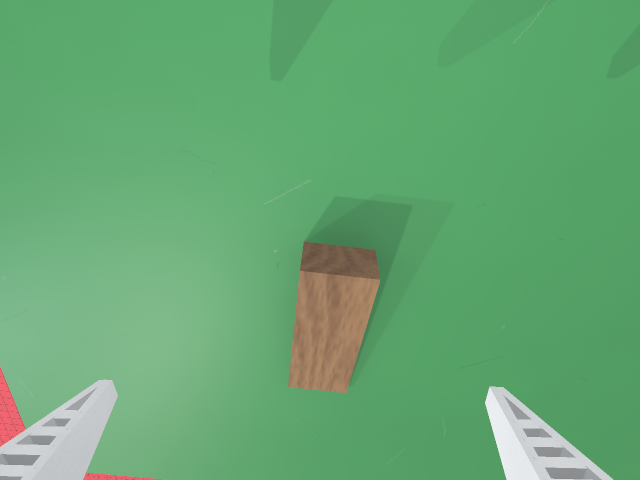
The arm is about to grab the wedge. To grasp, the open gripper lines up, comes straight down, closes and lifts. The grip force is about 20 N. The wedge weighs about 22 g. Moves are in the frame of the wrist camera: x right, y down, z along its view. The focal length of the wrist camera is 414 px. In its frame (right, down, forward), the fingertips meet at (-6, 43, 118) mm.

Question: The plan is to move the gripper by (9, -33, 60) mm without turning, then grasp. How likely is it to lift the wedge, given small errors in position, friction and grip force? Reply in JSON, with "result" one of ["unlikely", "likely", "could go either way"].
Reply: {"result": "likely"}

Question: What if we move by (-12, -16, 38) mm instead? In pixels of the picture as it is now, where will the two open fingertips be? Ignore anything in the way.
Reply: (132, 310) and (412, 314)

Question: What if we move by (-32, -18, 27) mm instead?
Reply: (61, 310) and (361, 314)

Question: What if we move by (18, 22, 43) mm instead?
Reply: (215, 405) and (489, 410)

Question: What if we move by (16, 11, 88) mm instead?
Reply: (234, 347) and (447, 350)

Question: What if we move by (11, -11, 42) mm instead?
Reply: (195, 320) and (470, 324)

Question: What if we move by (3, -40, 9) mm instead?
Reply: (140, 247) and (486, 249)
